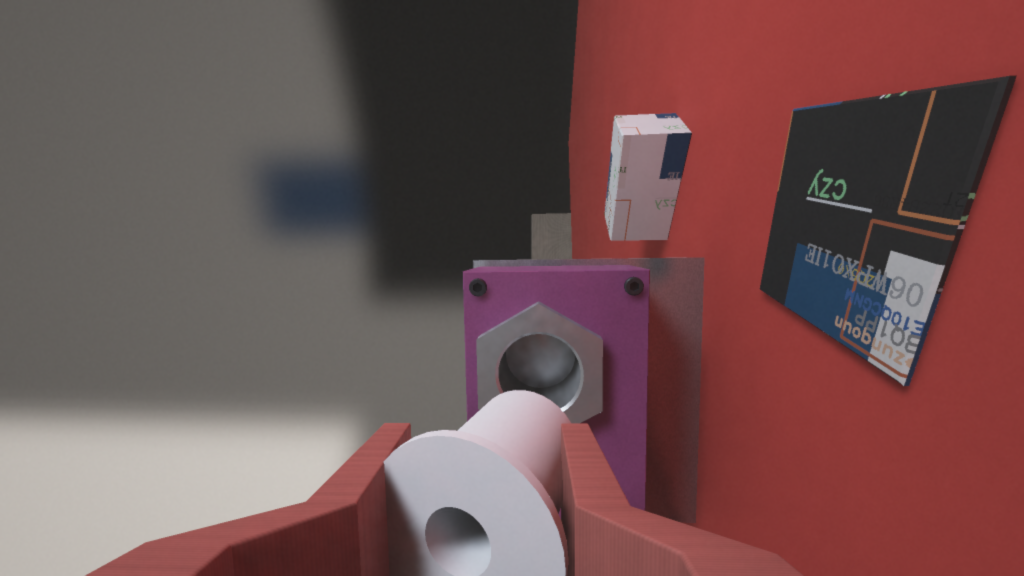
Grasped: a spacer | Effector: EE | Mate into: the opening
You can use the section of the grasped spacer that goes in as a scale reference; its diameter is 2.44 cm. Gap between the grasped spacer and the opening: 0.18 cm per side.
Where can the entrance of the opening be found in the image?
[539, 375]

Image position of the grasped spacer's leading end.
[525, 442]

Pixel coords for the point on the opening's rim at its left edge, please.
[498, 371]

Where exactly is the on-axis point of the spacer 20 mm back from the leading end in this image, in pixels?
[490, 493]

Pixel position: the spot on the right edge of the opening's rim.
[580, 379]

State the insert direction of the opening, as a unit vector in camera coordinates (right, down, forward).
[0.09, -0.10, 0.99]

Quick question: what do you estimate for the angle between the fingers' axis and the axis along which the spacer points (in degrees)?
17.4

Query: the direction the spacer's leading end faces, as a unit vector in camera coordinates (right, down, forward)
[0.34, -0.09, 0.94]

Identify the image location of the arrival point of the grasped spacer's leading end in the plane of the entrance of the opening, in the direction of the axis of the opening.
[532, 378]

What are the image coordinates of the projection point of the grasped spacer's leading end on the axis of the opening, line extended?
[535, 438]

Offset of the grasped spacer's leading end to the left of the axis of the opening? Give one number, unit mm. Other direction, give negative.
2.2

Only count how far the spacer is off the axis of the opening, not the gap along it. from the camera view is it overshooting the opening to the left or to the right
to the left

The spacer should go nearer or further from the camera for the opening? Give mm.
Nearer, 1.3 mm.

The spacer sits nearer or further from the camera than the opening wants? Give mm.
Further, 1.3 mm.

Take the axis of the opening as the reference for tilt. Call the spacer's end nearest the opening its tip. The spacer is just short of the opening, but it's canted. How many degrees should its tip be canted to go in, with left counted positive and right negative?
+14.9°

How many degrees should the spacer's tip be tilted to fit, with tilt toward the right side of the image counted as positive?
-14.9°
